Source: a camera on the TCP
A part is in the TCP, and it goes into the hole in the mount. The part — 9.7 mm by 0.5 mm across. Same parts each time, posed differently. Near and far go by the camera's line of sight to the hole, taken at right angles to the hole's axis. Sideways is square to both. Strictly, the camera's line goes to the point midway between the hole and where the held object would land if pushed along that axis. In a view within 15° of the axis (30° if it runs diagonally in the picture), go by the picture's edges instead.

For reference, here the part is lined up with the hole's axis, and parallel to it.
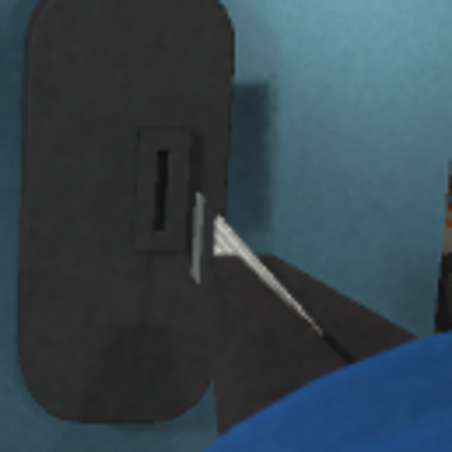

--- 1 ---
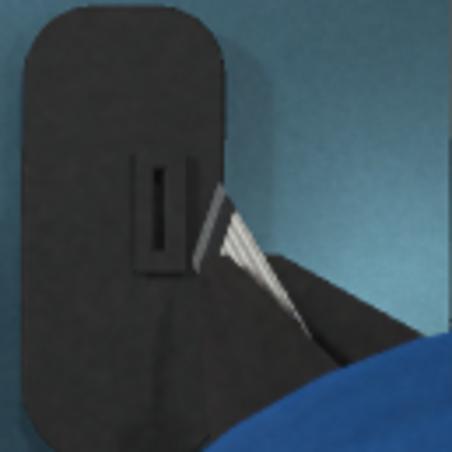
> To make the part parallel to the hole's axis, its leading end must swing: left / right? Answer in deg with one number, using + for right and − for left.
-1

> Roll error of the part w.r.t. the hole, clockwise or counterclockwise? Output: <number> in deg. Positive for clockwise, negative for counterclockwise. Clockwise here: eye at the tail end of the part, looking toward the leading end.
14

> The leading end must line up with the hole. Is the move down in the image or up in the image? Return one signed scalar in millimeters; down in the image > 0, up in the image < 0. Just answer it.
-2

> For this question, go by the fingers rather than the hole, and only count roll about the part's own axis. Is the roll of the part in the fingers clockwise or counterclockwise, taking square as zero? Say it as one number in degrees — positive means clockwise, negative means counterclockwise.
14
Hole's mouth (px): [159, 210]
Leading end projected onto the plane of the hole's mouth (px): [174, 223]

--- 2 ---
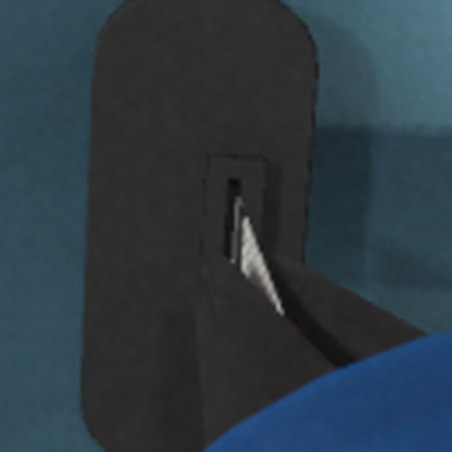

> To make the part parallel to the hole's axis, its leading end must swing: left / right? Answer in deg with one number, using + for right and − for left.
0

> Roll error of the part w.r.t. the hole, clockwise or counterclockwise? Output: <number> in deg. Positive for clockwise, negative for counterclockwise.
0

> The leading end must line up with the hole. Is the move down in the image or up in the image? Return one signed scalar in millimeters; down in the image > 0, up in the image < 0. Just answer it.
0

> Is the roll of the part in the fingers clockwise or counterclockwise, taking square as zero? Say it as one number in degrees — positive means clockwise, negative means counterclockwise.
0
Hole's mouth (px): [233, 223]
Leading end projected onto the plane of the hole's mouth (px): [231, 223]

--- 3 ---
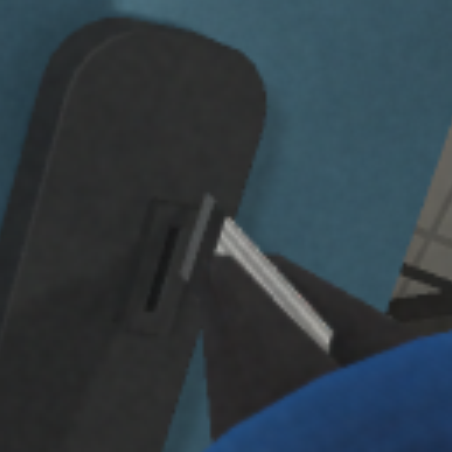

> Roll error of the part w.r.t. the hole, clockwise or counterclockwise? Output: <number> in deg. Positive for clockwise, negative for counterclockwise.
1

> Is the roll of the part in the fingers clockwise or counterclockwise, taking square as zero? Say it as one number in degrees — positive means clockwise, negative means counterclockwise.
14
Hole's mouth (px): [163, 270]
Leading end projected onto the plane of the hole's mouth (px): [184, 226]

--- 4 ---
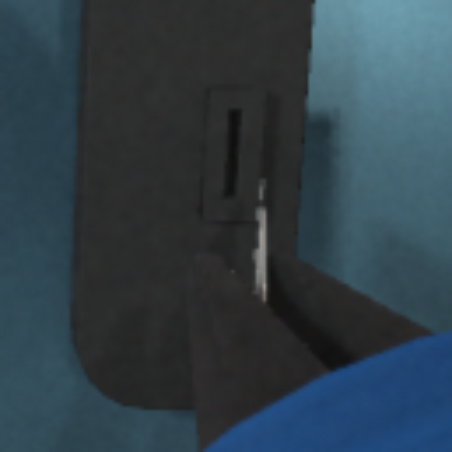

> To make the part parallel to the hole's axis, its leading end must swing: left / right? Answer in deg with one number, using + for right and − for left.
-14

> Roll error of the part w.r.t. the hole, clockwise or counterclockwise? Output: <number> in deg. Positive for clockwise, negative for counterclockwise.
0

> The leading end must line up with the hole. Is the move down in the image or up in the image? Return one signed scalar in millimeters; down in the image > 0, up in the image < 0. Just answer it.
-6

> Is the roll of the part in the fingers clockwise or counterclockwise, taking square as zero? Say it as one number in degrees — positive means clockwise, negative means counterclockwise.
-1
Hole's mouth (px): [233, 155]
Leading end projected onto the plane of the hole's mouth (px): [244, 202]
